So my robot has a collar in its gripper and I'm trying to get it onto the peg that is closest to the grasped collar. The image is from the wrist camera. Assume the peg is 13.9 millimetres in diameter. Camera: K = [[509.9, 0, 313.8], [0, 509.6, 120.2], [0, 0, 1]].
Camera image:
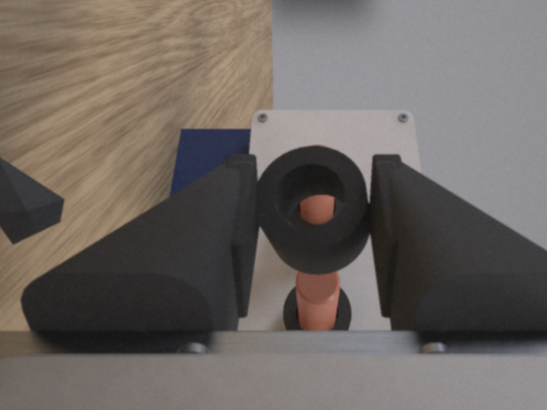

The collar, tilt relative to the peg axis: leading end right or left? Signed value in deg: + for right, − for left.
8.1
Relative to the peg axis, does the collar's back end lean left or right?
Left
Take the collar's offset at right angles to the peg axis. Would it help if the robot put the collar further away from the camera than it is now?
No
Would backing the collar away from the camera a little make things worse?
Yes
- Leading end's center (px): (319, 224)
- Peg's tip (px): (317, 281)
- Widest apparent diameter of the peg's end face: 39 px
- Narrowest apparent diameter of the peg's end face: 39 px
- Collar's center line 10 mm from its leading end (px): (314, 208)
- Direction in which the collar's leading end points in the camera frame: [0.14, 0.54, 0.83]
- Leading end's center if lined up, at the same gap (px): (318, 237)
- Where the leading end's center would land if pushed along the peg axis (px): (318, 269)
